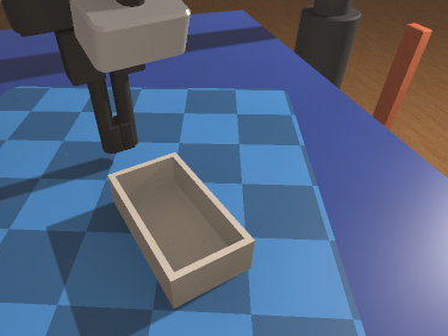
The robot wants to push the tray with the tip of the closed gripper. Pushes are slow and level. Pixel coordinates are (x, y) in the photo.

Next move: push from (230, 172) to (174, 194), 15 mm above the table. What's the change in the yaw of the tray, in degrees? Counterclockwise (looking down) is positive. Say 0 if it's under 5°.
27
